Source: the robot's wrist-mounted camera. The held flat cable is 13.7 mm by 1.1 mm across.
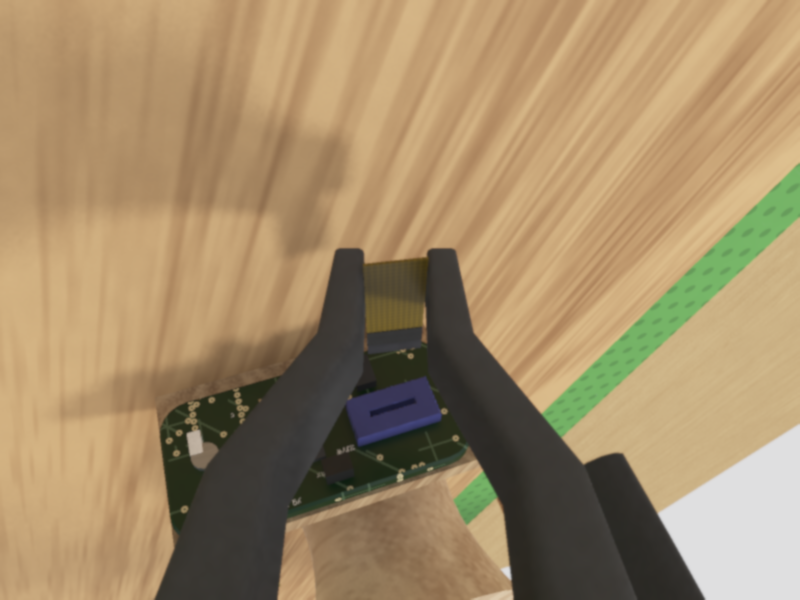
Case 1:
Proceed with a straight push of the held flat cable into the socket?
Not yet. Twist the held flat cable 11° counterclockwise, as seen from its tail end. Then slide it straight in.

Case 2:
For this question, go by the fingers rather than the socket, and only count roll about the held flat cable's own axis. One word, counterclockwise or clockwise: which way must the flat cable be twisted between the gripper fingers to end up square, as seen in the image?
clockwise

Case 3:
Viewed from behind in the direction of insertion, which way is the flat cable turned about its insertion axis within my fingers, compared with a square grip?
Anticlockwise

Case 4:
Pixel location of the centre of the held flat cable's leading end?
(394,349)

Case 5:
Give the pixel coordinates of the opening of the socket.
(392,406)

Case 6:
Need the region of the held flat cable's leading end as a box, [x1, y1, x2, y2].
[367, 343, 420, 354]

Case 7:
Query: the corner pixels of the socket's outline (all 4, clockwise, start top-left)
(369,411), (414,397), (416,402), (370,416)

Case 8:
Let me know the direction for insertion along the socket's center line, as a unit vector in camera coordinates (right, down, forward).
[-0.01, 0.59, 0.81]

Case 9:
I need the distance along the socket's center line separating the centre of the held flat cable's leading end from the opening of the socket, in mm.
33.2 mm

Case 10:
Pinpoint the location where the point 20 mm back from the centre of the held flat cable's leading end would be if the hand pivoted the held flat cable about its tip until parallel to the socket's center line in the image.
(395,303)

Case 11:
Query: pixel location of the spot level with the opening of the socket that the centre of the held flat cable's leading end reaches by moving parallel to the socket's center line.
(392,406)

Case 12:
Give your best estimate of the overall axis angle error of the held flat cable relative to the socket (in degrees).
2°
